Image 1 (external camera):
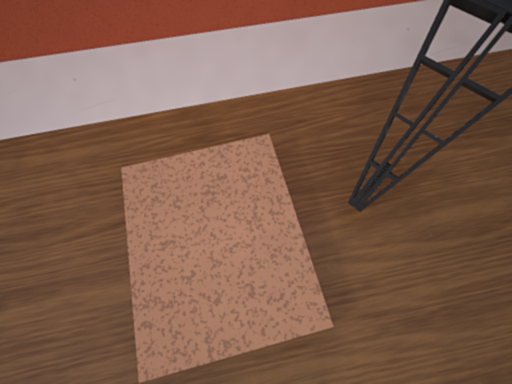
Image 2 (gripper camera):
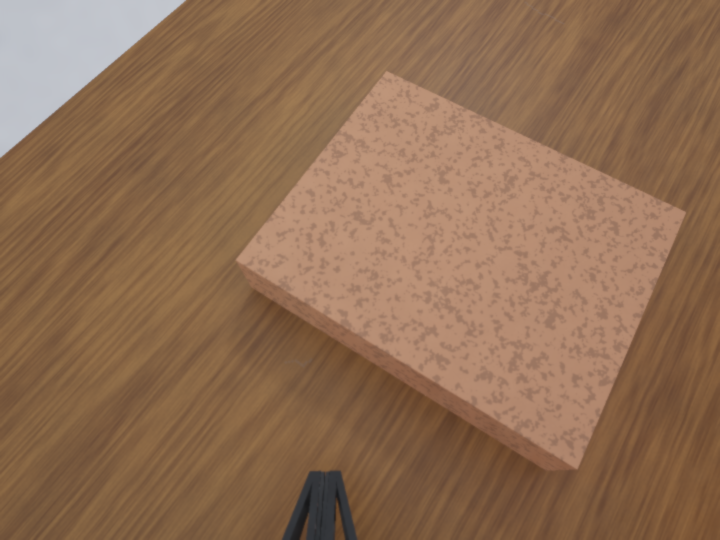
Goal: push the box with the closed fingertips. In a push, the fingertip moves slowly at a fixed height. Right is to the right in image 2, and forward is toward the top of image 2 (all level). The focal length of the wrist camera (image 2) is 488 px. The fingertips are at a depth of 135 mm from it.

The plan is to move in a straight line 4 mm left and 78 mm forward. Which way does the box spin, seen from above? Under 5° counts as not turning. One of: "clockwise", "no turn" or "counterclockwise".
clockwise
